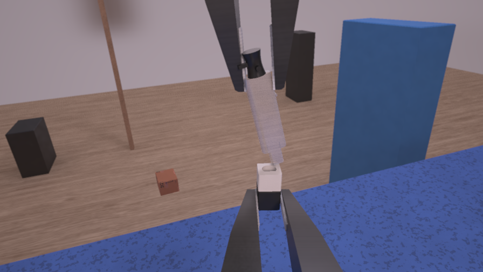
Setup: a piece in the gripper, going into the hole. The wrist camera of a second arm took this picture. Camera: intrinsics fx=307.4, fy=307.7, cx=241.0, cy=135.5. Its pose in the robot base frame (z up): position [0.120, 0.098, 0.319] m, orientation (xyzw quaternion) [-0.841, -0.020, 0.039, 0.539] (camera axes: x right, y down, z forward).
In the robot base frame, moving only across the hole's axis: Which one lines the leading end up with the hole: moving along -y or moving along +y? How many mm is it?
6.0 mm -y

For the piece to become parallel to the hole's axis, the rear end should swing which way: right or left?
right

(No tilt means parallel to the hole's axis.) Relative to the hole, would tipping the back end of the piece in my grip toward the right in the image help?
Yes

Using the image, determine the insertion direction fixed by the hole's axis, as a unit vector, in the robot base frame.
[-0.04, -0.01, -1.00]

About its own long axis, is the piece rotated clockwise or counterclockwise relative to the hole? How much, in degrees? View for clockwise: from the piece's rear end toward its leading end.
Unclear from this view: probably between 0.0° and 37.0° counterclockwise. A closer look or another angle would help.

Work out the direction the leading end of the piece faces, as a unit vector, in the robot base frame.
[0.20, 0.07, -0.98]

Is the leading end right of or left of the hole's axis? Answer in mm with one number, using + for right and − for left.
4.6

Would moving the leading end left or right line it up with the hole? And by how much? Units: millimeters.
4.6 mm left

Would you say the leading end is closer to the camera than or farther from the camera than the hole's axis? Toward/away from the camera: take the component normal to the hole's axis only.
farther

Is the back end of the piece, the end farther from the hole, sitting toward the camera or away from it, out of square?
Toward the camera

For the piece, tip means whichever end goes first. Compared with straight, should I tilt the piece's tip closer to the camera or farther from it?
Closer to the camera.
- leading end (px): (277, 162)
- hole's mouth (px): (269, 168)
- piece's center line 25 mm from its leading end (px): (268, 125)
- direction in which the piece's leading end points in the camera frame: [0.25, 0.86, 0.45]
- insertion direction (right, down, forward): [0.00, 0.91, 0.41]
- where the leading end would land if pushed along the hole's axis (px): (277, 164)
